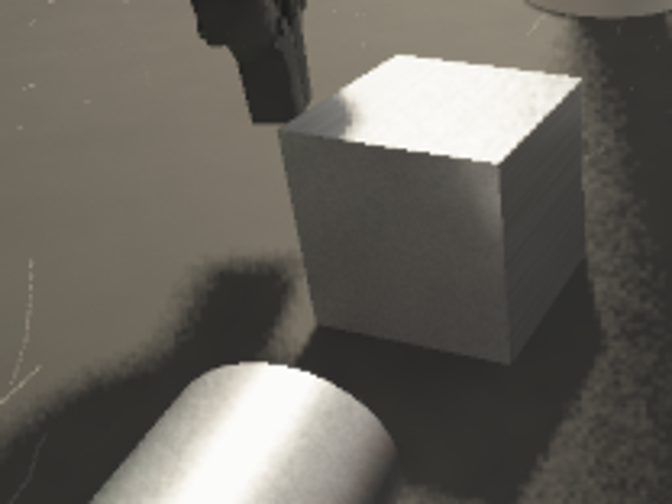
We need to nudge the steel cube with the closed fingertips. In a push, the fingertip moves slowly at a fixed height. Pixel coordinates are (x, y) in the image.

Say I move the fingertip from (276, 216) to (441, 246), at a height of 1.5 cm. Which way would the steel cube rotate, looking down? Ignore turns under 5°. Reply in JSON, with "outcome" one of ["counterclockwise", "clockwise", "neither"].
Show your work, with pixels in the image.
In the image, it goes mostly right.
The center of mass is at (450, 199). Projected to the push's height, it's at (454, 237).
The push's line passes below the center of mass.
Pushing right, below the center of mass, turns it counterclockwise.
Answer: {"outcome": "counterclockwise"}
